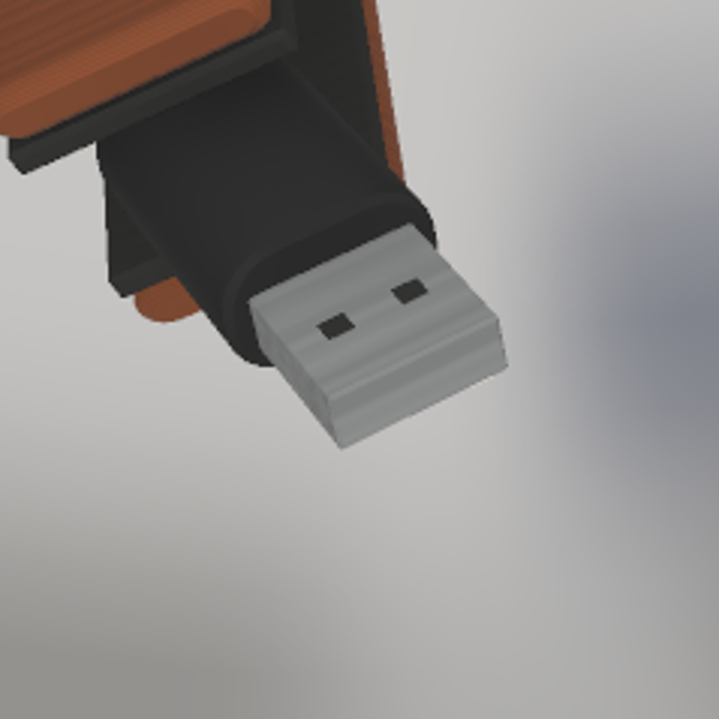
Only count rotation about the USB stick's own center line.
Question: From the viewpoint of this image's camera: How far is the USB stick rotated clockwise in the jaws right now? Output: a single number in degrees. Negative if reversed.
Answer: +17.9

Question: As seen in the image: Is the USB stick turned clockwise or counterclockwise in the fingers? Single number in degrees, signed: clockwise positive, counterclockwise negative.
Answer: +17.9

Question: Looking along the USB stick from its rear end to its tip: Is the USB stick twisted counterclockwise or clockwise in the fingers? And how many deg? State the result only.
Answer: 17.9° counterclockwise

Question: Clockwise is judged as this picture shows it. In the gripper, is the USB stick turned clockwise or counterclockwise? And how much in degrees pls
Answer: 17.9° clockwise
